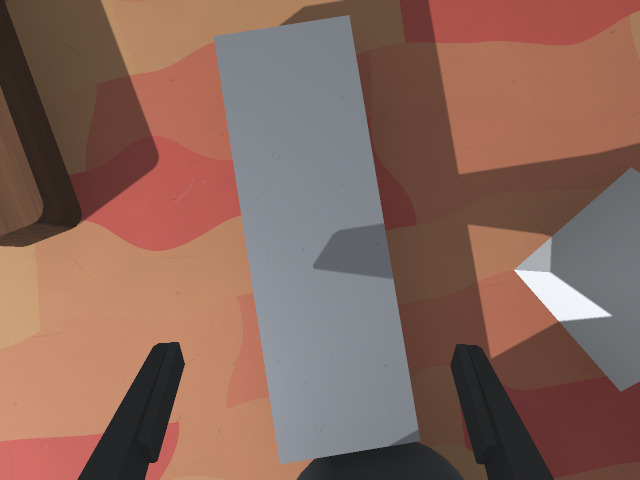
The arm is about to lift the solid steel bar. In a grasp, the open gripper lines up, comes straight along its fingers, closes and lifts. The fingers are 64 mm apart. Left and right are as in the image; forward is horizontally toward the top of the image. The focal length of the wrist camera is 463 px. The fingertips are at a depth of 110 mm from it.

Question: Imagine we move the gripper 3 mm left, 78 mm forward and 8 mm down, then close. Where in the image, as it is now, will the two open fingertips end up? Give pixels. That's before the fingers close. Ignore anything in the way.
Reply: (185, 44) and (430, 46)

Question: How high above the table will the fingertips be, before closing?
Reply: 42 mm

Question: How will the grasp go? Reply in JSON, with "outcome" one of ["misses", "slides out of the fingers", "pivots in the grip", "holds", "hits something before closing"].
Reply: {"outcome": "misses"}

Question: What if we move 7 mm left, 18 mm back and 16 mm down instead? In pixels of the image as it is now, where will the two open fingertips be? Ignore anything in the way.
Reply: (173, 406) and (410, 407)

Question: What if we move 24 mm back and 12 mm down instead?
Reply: (194, 436) and (440, 438)

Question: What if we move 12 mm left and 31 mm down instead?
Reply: (172, 331) and (382, 332)
